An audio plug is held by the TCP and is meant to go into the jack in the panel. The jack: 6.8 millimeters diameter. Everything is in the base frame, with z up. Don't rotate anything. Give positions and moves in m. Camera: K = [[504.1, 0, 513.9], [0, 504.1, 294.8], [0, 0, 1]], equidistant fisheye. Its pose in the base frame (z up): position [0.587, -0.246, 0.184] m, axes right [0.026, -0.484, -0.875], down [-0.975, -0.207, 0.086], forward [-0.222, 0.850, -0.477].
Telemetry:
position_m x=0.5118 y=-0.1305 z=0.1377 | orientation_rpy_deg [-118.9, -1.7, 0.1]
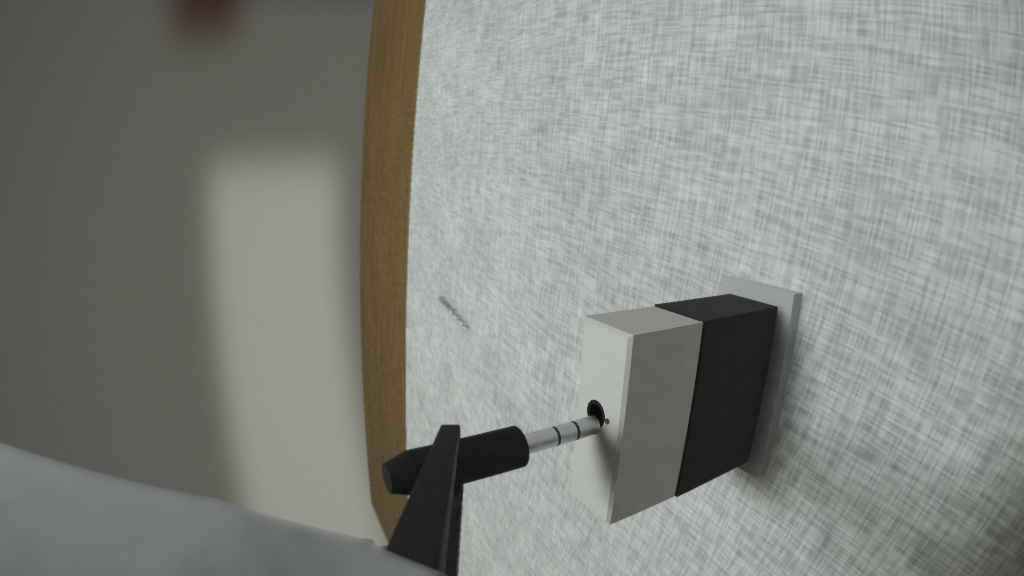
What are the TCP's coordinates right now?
x=0.5118 y=-0.1305 z=0.1377
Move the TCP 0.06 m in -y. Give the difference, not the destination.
x=0.0000 y=-0.0600 z=0.0000
